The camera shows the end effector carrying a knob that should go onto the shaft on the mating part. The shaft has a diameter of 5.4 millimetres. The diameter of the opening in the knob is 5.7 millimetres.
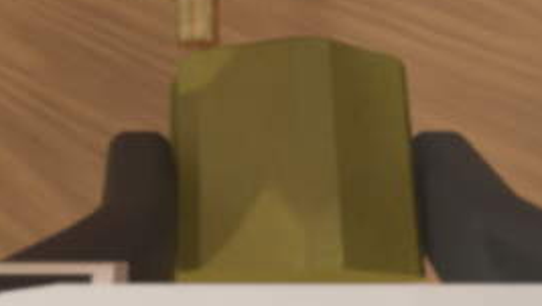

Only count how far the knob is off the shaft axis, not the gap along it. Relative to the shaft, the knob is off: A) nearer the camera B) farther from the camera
A
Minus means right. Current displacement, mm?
-10 mm
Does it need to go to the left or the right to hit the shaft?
left
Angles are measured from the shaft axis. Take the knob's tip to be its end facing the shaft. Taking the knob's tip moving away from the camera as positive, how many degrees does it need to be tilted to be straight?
-6°
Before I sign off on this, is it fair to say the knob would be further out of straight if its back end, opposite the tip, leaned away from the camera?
No
